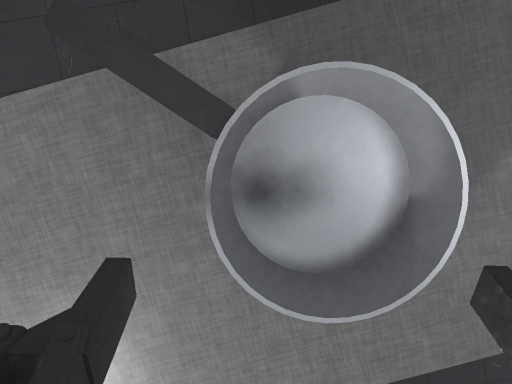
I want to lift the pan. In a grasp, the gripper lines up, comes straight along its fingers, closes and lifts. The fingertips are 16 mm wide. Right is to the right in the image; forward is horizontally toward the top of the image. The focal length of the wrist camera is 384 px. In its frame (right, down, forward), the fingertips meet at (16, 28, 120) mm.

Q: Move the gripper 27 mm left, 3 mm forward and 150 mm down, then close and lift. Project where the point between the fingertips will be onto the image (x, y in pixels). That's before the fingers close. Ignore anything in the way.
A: (235, 198)

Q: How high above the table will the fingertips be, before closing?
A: 29 mm

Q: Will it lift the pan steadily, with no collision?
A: No.

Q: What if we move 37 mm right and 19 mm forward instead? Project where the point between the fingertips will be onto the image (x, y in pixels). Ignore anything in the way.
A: (429, 222)

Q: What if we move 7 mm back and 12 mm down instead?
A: (301, 286)

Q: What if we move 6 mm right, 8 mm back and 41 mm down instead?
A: (305, 263)

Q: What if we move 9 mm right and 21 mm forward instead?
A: (338, 216)
